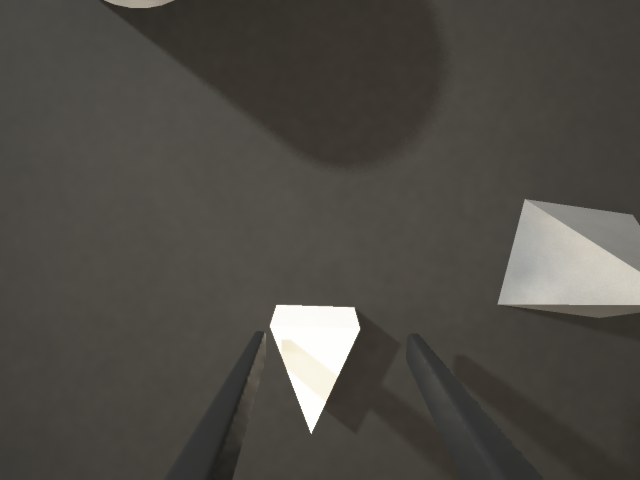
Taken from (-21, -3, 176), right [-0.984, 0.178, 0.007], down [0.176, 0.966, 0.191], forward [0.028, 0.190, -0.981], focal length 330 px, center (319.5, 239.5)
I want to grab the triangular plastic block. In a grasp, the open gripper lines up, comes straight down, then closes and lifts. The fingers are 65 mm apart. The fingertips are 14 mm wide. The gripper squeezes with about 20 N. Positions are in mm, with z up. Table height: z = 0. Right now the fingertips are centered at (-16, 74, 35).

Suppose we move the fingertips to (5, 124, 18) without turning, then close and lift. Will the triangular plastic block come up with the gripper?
Yes.

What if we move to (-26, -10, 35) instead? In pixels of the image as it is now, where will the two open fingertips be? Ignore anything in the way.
(246, 156) and (403, 159)

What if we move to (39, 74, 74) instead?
(93, 427) and (279, 429)

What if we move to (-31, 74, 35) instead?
(298, 338) and (439, 340)

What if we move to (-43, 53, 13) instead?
(314, 275) and (440, 277)

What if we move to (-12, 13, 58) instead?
(208, 224) and (389, 228)

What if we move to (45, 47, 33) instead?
(122, 309) and (264, 311)

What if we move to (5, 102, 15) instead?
(244, 378) and (365, 380)
